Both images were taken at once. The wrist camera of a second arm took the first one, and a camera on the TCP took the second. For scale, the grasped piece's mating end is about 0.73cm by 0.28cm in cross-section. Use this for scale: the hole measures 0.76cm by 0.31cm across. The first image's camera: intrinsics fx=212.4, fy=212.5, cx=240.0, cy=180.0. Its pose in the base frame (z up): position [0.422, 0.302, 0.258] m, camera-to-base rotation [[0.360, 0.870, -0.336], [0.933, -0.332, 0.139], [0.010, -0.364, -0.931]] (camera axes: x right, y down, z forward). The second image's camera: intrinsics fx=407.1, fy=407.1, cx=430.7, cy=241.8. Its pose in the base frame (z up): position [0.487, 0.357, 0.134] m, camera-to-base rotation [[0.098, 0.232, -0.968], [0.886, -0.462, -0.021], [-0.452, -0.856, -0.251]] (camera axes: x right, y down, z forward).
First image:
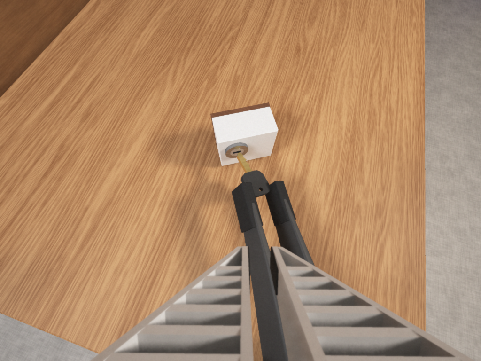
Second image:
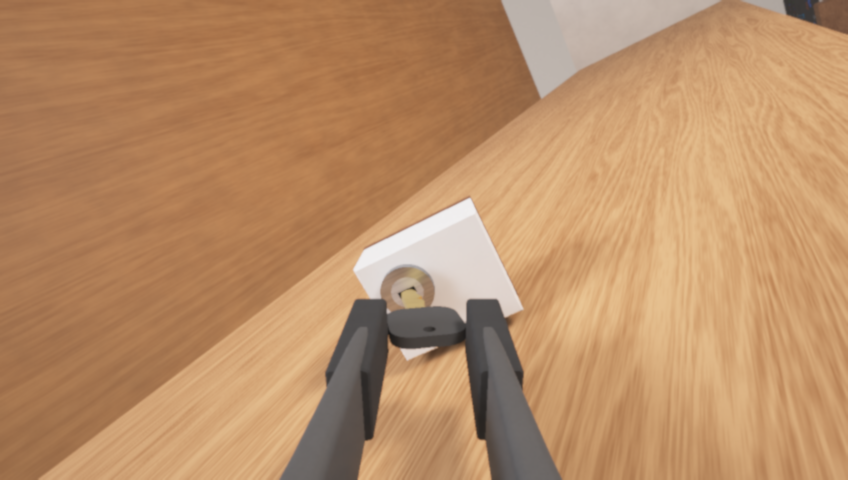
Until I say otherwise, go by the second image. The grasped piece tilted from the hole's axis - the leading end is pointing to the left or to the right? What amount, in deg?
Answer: 11° left

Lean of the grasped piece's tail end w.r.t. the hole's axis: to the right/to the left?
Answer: Right
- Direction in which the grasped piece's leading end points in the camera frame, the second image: [-0.20, -0.19, 0.96]
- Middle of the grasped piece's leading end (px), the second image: x=409, y=292
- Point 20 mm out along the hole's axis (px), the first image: x=242, y=170

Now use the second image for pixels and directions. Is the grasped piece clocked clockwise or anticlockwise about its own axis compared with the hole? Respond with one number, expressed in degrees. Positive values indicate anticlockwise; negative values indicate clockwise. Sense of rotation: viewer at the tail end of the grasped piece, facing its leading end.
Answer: -27

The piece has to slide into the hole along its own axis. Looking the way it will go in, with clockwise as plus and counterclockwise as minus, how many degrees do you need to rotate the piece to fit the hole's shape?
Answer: -27°
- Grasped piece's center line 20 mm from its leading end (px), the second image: x=417, y=310
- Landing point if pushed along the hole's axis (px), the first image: x=238, y=151
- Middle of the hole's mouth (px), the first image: x=237, y=152
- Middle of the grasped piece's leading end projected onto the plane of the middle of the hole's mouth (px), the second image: x=409, y=291
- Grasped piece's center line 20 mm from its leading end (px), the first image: x=248, y=170

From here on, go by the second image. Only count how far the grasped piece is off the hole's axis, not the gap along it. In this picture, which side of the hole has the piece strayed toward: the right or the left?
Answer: It has strayed toward the right.

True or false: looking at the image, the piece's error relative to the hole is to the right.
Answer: True

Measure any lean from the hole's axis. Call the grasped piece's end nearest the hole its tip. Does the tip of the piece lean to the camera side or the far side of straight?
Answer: It leans to the far side, by 7°.

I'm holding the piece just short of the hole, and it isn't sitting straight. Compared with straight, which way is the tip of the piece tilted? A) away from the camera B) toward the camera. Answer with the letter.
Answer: A
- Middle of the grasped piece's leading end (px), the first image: x=238, y=153
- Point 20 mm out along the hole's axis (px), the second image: x=403, y=315
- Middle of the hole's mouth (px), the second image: x=407, y=292

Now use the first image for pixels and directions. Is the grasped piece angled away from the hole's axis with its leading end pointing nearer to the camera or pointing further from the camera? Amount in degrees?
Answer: 2° nearer

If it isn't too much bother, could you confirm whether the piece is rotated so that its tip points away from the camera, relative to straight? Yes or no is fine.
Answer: No
